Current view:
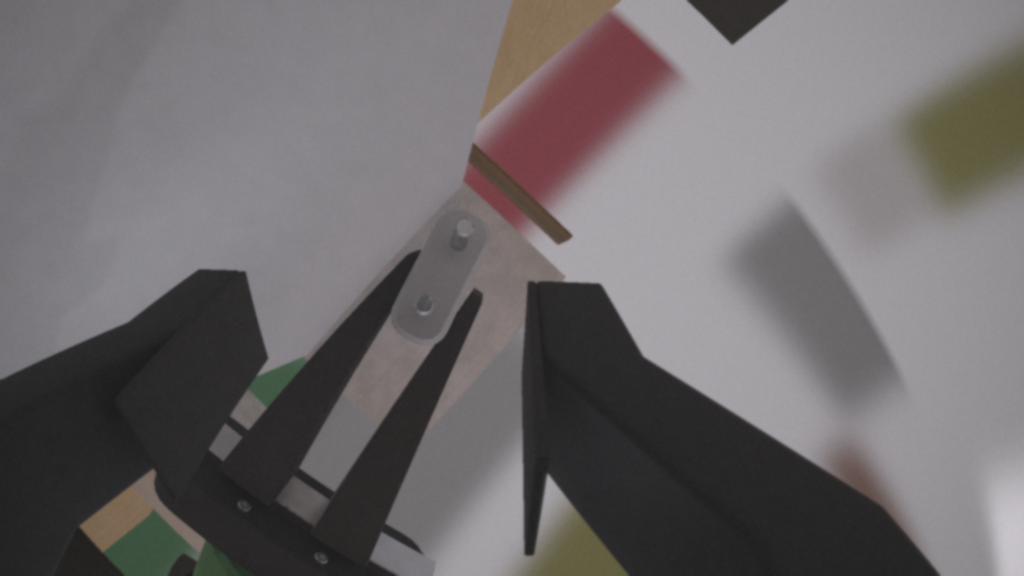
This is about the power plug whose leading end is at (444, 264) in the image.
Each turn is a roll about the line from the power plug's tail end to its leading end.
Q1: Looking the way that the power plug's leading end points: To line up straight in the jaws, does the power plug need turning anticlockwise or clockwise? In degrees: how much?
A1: 8° anticlockwise
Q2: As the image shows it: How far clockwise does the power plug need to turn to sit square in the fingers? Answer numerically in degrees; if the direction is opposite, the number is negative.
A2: +8
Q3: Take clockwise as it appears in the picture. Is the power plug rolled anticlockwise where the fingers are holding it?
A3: Yes
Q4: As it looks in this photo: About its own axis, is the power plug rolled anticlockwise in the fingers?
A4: Yes
